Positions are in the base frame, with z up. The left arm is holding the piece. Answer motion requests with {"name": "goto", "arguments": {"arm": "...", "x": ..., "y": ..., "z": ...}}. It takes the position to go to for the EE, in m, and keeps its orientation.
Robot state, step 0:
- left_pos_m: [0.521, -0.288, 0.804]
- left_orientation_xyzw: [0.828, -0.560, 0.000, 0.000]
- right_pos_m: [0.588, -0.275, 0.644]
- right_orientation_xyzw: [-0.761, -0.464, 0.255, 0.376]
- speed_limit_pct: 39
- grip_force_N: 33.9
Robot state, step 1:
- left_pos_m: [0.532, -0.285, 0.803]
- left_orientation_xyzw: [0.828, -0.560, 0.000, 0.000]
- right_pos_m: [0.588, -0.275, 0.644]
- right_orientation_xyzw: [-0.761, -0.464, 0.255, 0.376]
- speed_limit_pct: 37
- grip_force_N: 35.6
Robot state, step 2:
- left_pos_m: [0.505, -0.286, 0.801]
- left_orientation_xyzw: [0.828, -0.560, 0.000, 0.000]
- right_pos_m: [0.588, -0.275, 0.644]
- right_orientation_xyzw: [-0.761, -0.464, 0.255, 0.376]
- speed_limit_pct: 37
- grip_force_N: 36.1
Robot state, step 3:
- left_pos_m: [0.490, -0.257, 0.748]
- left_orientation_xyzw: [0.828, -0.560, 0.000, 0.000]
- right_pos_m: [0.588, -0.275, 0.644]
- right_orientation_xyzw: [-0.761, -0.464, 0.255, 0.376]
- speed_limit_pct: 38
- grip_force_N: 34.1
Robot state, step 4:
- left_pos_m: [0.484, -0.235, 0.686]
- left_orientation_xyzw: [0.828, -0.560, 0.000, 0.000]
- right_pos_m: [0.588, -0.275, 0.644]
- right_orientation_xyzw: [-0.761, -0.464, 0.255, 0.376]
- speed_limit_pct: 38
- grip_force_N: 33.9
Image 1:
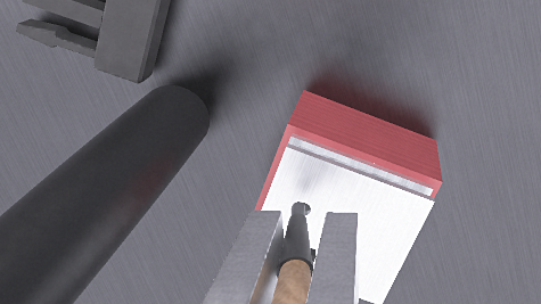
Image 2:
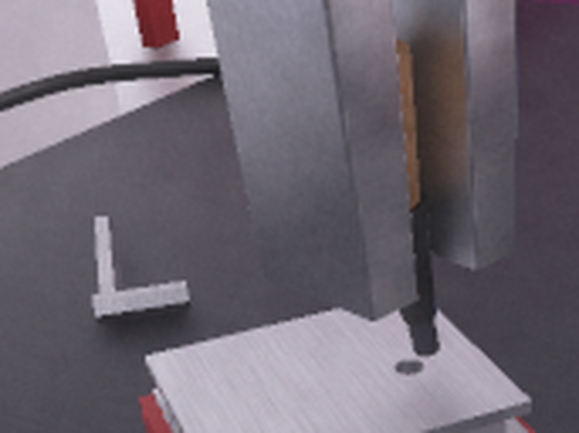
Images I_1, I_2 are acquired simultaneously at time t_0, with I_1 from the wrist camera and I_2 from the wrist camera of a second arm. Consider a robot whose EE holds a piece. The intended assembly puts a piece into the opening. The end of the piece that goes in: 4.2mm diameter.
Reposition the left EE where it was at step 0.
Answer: {"name": "goto", "arguments": {"arm": "left", "x": 0.521, "y": -0.288, "z": 0.804}}
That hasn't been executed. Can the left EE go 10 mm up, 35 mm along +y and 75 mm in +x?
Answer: {"name": "goto", "arguments": {"arm": "left", "x": 0.559, "y": -0.200, "z": 0.696}}
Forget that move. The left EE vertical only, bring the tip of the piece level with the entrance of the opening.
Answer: {"name": "goto", "arguments": {"arm": "left", "x": 0.484, "y": -0.235, "z": 0.682}}
